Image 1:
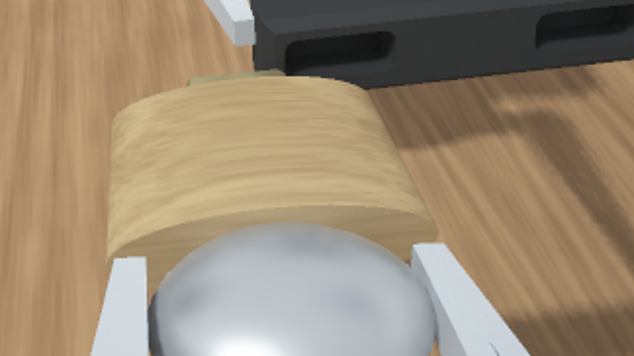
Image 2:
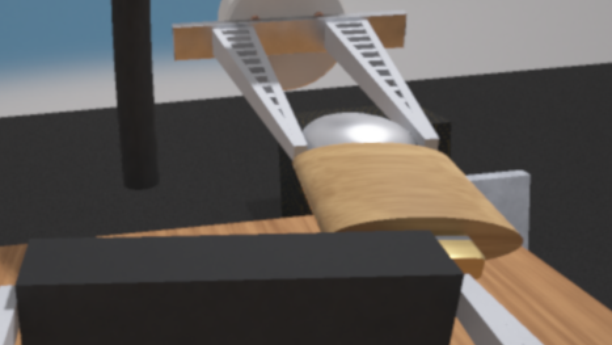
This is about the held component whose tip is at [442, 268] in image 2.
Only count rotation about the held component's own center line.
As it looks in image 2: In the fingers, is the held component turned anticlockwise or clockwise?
clockwise
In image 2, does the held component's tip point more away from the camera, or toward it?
toward
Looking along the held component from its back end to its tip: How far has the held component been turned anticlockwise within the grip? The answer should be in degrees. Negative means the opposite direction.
+3.9
